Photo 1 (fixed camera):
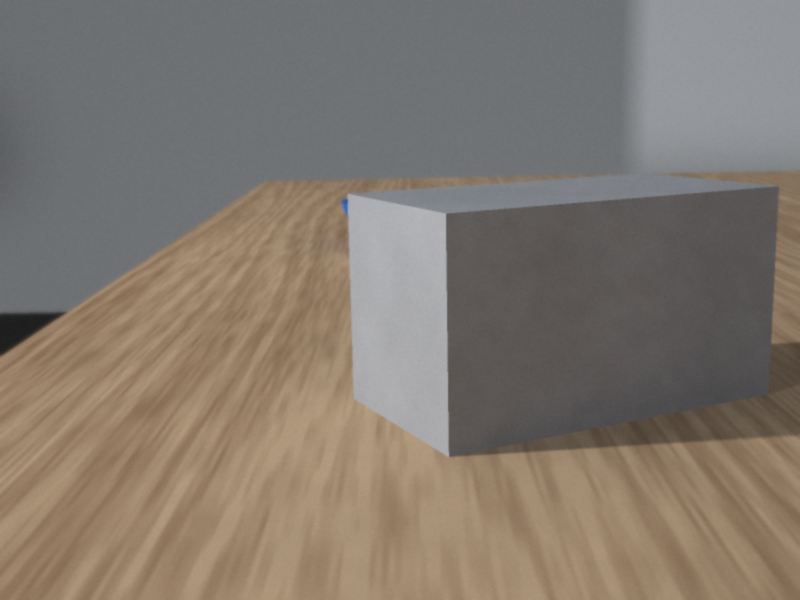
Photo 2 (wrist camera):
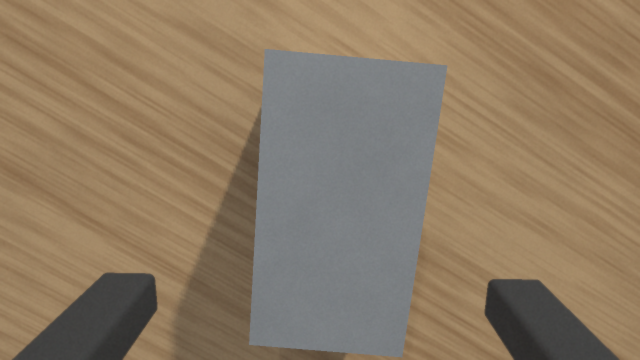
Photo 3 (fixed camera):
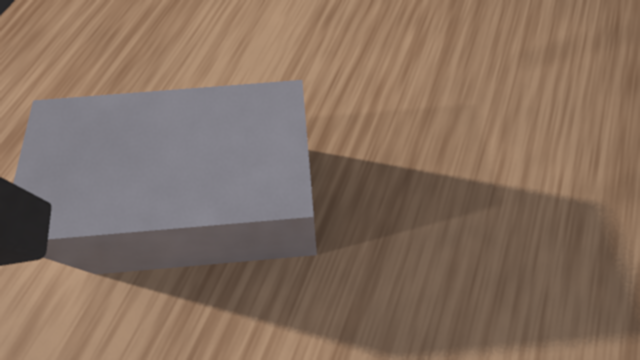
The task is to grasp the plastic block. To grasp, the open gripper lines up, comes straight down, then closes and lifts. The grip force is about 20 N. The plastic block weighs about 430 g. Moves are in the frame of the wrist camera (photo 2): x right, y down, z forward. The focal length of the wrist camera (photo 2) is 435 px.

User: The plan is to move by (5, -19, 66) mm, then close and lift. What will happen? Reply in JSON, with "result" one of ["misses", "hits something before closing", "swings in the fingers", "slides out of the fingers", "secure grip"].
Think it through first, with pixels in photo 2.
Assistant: Open fingertips: (234, 197) and (431, 200)
Their height above the table: 61 mm
Way in: clear.
The fingers overlap it by 5 mm from their tips.
Width at the pads: 63 mm
Once gripped, the pads press on it head-on.
Weight: about 430 g
Center of mass: (337, 192), 6 mm horizontally from the middle of where it's gripped
The pads can hold that.
Answer: {"result": "secure grip"}
